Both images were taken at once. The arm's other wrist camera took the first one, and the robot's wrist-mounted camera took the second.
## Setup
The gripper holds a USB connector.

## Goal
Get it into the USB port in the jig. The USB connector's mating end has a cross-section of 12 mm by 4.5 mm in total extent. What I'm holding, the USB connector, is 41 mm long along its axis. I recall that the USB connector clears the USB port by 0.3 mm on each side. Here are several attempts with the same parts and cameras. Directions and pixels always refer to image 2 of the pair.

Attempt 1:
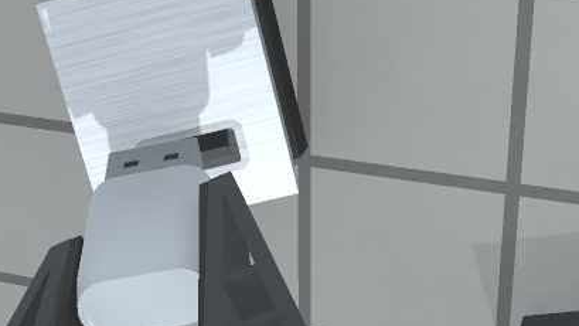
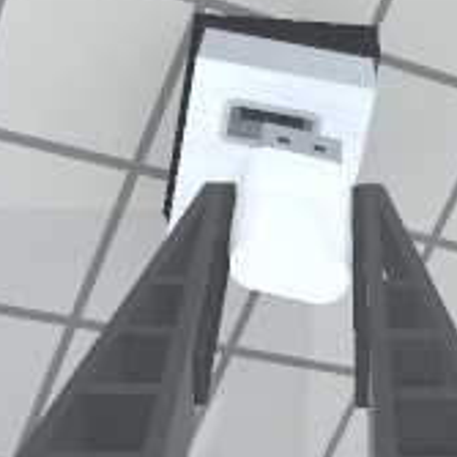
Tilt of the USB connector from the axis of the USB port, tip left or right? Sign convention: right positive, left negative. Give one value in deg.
0

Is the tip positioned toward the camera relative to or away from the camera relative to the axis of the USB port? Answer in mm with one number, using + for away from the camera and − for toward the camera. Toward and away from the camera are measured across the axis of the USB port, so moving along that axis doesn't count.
+1.5
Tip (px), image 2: [299, 143]
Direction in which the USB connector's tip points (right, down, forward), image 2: [0.02, -0.38, 0.93]

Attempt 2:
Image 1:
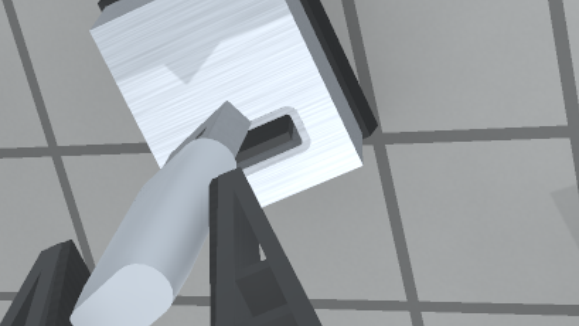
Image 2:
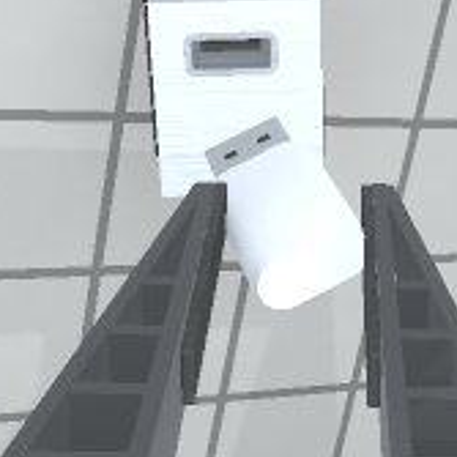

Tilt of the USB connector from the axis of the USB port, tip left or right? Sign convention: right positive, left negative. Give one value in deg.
-11

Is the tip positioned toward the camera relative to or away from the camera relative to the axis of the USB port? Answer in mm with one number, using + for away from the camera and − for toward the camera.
+7.9
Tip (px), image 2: [245, 145]
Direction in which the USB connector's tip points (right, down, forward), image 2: [-0.25, -0.36, 0.90]

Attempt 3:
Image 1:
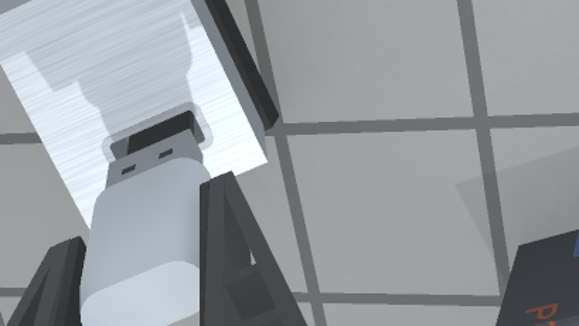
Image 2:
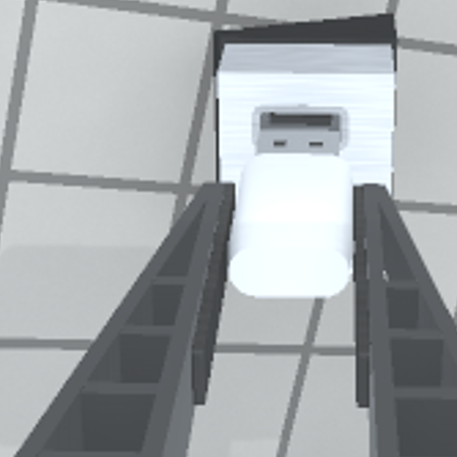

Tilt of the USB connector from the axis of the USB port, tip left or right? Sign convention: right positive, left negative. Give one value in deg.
0

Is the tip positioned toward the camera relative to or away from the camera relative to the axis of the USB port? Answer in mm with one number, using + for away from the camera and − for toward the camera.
0.0
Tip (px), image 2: [299, 143]
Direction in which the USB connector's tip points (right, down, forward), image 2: [0.02, -0.38, 0.93]

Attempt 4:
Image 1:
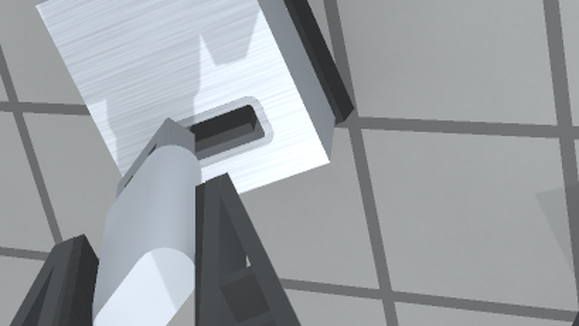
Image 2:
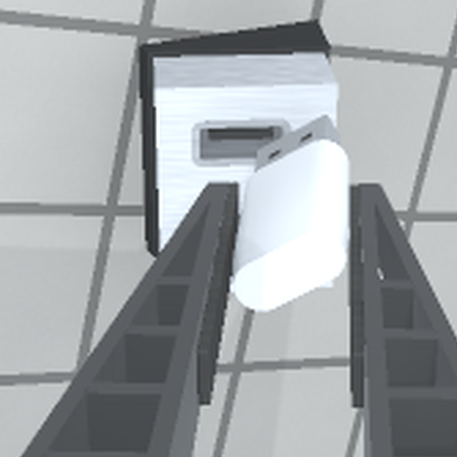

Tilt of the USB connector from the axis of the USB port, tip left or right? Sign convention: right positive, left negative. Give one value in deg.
+8

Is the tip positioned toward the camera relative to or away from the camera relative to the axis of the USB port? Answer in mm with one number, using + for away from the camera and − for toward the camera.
+2.0
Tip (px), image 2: [299, 143]
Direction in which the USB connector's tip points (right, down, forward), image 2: [0.02, -0.38, 0.93]
